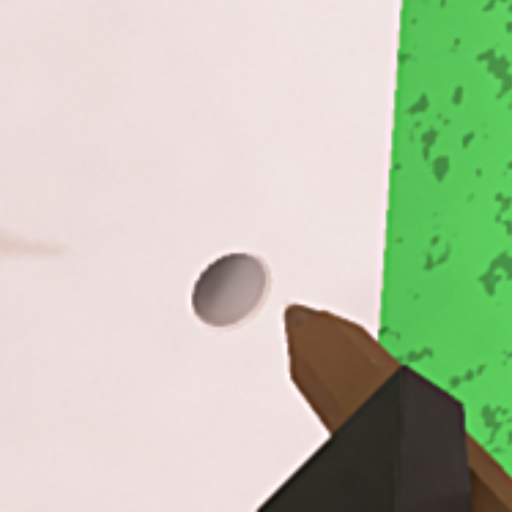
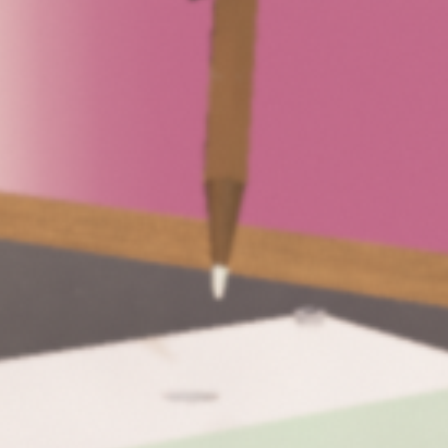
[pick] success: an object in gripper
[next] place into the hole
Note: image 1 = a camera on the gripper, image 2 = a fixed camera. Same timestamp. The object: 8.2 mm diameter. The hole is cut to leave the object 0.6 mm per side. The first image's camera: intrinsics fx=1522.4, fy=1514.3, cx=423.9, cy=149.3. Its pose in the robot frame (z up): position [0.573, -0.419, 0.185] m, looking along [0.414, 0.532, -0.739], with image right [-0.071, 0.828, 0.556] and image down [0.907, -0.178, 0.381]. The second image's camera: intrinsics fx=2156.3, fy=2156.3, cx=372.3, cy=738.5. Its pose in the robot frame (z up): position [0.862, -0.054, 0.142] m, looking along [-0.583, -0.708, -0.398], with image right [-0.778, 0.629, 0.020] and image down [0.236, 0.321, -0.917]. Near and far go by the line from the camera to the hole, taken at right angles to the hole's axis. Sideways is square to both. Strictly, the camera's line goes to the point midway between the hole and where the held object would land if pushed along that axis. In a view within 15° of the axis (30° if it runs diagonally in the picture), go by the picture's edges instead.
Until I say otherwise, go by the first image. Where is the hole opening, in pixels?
(231, 292)
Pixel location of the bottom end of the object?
(286, 304)
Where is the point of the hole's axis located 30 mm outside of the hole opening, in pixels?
(370, 426)
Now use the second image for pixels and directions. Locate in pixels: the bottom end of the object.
(218, 297)
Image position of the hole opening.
(191, 395)
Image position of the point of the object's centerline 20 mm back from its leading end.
(225, 178)
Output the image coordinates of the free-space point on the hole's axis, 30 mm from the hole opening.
(188, 213)
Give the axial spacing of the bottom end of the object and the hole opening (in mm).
15.4
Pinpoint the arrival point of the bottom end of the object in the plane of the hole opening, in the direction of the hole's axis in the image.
(219, 387)
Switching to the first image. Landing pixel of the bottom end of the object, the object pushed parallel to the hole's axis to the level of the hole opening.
(218, 242)
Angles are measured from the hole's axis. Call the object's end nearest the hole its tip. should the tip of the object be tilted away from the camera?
no
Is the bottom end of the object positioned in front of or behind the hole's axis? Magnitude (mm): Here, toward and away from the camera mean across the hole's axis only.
6.4 mm in front
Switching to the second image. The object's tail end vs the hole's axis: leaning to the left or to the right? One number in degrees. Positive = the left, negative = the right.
-4
